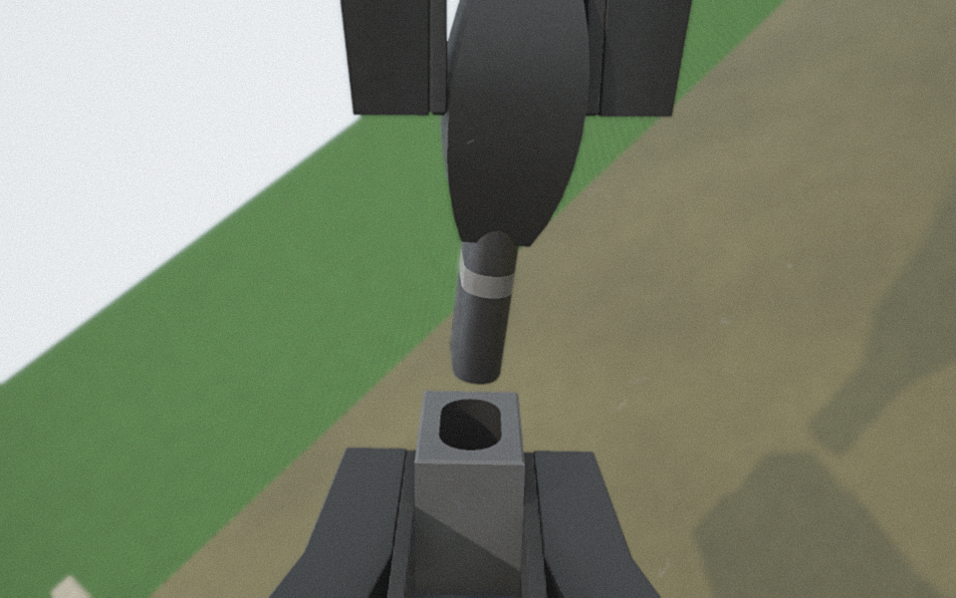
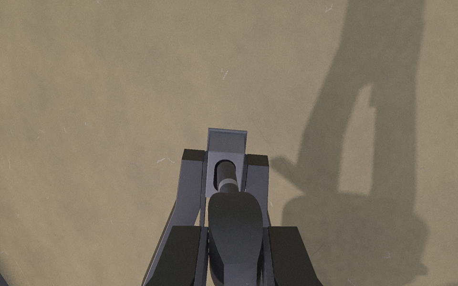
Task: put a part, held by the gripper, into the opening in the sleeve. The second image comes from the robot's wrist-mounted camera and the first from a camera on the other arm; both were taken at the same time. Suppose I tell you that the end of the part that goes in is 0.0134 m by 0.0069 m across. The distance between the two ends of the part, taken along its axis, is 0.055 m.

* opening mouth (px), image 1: (470, 423)
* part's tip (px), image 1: (474, 362)
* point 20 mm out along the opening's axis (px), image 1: (472, 290)
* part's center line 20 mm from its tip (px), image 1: (491, 231)
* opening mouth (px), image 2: (224, 176)
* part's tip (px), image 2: (225, 175)
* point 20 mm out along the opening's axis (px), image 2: (223, 200)
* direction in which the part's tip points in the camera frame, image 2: [-0.08, -0.44, 0.90]
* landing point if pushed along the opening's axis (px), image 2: (226, 167)
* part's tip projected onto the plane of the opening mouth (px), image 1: (473, 410)
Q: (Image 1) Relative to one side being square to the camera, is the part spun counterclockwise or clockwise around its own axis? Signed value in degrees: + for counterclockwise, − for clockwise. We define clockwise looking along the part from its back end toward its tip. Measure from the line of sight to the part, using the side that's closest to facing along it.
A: +8
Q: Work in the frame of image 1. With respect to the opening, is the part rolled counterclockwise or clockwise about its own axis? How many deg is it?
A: 5° counterclockwise
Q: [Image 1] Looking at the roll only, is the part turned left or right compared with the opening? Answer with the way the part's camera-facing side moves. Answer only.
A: right
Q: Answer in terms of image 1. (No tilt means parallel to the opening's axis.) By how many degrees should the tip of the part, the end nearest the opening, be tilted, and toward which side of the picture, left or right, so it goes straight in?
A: 6° to the right
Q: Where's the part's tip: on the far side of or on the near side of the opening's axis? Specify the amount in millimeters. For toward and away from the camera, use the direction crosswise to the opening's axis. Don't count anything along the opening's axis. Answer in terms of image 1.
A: 4.0 mm to the far side
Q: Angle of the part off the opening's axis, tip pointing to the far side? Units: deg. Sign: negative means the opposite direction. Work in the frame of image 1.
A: +4
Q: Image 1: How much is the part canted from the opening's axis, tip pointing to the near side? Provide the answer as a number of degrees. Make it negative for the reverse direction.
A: -4
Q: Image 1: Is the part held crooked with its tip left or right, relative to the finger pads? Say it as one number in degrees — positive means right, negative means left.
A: -5
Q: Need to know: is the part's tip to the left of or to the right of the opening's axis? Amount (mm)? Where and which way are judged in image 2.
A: 0.5 mm right
